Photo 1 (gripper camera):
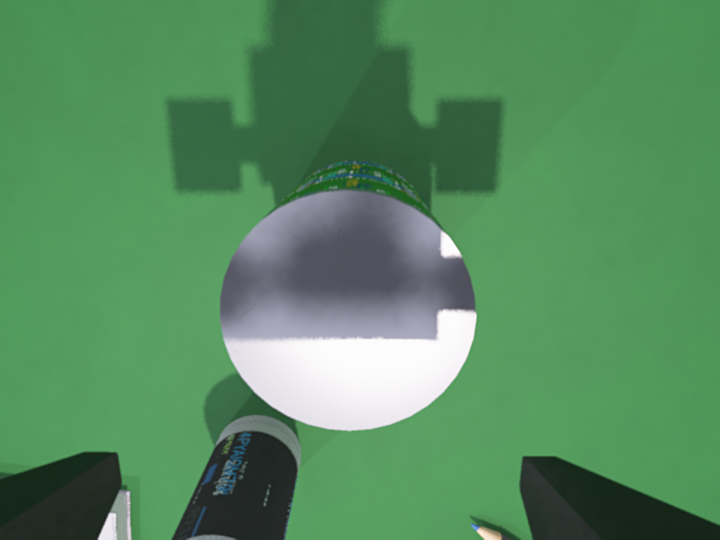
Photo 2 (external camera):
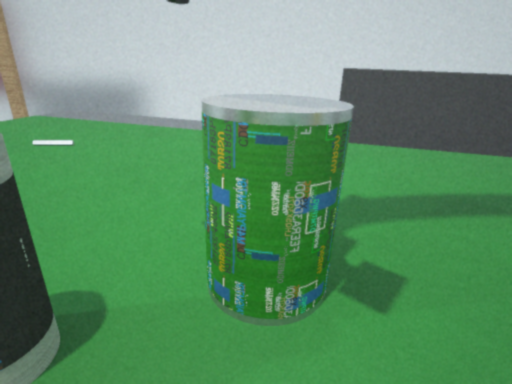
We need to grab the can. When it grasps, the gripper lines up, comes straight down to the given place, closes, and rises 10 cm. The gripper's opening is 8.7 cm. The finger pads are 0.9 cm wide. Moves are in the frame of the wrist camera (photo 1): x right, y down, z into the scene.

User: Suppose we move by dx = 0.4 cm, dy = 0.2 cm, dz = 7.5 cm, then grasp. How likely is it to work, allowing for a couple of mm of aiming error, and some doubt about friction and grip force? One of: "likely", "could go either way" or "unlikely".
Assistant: unlikely

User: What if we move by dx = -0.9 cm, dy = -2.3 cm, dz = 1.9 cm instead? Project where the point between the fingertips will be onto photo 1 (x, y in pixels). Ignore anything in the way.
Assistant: (289, 349)

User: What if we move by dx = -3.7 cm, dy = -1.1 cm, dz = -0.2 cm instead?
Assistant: (144, 420)
